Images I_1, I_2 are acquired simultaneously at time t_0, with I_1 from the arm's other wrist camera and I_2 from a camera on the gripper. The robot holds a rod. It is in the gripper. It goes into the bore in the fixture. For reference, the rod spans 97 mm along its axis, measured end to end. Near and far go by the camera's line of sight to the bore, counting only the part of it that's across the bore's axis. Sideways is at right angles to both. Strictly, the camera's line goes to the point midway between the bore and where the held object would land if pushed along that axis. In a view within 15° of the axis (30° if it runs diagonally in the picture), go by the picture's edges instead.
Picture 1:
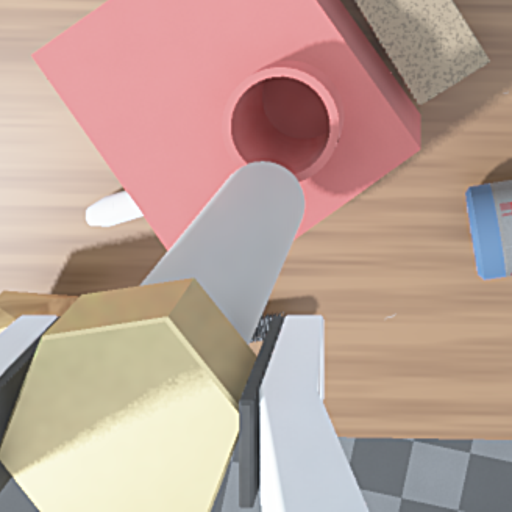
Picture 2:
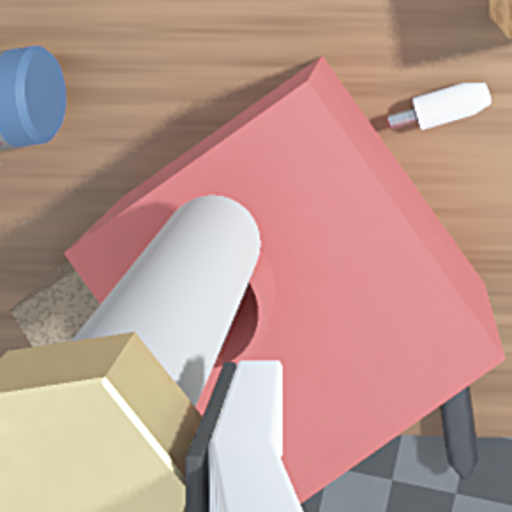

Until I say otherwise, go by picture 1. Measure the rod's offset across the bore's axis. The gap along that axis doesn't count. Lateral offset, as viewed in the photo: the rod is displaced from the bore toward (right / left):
Left
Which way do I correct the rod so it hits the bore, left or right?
right
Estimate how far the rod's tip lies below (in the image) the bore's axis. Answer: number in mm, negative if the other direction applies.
22.2
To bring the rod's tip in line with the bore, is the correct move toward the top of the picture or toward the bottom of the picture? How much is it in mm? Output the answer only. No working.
up, 22.2 mm
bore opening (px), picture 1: (280, 126)
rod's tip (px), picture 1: (262, 204)
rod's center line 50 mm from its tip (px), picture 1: (211, 288)
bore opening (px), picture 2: (202, 313)
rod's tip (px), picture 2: (211, 243)
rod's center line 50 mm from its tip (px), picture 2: (153, 340)
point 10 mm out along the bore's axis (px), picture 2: (193, 332)
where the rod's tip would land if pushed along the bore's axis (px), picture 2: (217, 234)
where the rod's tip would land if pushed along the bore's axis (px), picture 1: (267, 196)
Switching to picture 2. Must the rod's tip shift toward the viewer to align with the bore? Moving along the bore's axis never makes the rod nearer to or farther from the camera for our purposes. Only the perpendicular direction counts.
no
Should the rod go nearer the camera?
No
